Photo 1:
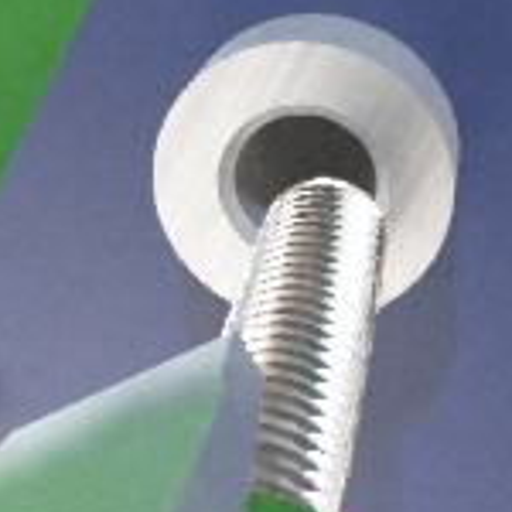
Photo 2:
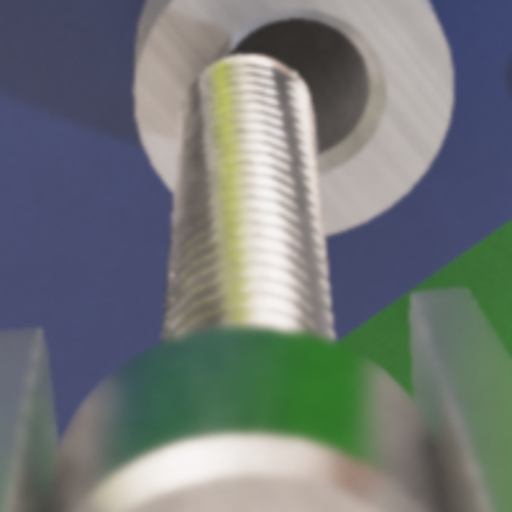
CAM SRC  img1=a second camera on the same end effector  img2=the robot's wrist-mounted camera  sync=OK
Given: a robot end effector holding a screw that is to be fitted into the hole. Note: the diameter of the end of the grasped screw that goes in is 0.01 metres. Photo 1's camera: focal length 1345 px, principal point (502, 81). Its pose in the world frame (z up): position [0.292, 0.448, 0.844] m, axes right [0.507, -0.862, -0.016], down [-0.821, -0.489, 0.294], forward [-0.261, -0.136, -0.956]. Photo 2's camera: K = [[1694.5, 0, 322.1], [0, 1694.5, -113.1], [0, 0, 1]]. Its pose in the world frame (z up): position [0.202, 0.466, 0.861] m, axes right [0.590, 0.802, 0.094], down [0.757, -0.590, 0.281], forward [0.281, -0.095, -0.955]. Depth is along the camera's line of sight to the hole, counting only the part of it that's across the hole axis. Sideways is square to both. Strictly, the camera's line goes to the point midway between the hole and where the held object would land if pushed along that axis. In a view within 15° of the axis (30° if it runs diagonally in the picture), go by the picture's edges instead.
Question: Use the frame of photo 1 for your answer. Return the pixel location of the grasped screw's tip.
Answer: (326, 232)
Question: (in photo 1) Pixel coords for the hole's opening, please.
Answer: (303, 186)
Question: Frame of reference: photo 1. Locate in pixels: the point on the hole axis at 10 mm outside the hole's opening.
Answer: (281, 237)
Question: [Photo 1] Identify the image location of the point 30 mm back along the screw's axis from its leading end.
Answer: (267, 459)
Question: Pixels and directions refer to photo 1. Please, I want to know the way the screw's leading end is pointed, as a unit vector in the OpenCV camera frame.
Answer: [-0.01, -0.34, 0.94]
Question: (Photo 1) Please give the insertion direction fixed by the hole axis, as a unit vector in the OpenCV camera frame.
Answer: [0.02, -0.29, 0.96]
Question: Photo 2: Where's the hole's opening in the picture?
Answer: (295, 95)
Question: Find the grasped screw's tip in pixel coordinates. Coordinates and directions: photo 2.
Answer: (247, 113)
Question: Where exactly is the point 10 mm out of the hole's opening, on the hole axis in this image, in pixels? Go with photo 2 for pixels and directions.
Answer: (306, 152)
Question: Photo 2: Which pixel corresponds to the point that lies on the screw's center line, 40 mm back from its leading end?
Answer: (247, 432)
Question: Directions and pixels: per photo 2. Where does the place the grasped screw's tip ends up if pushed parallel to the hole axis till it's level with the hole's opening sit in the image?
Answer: (246, 104)
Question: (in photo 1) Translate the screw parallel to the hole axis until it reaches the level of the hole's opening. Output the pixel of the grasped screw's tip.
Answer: (329, 223)
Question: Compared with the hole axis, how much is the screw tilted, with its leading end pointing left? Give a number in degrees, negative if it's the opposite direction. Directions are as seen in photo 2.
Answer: -3
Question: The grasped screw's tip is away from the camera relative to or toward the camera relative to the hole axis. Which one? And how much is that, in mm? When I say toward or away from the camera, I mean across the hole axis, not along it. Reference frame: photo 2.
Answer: 0.0 mm
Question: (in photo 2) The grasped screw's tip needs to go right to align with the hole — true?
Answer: Yes
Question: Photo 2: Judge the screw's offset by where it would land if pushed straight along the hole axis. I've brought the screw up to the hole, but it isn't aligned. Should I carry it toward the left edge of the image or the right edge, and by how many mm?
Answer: The right edge, 3.8 mm
